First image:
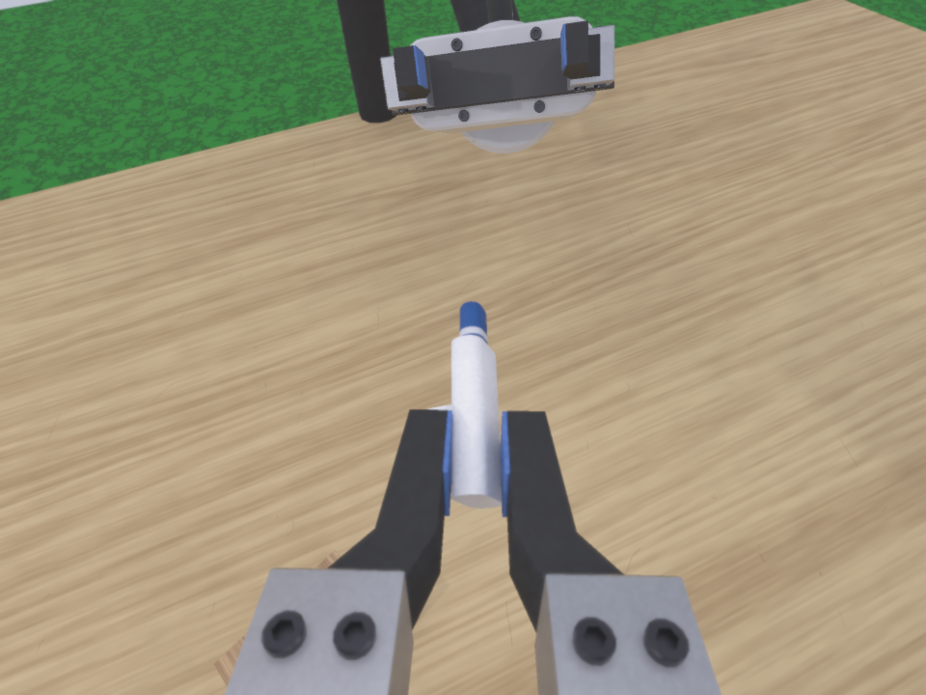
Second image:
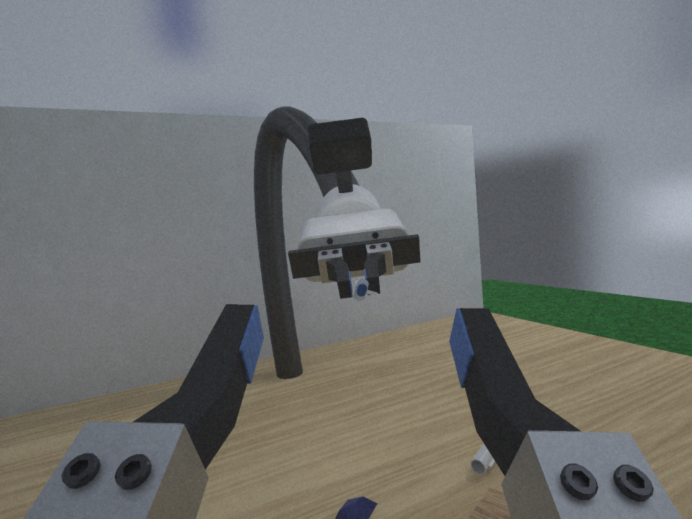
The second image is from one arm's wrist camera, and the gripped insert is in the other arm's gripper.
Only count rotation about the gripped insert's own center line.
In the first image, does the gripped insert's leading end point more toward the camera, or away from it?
Away
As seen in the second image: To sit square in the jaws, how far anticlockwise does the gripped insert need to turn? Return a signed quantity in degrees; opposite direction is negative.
23.0
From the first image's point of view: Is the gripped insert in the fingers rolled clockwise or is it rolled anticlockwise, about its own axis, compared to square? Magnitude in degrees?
23.0 degrees anticlockwise
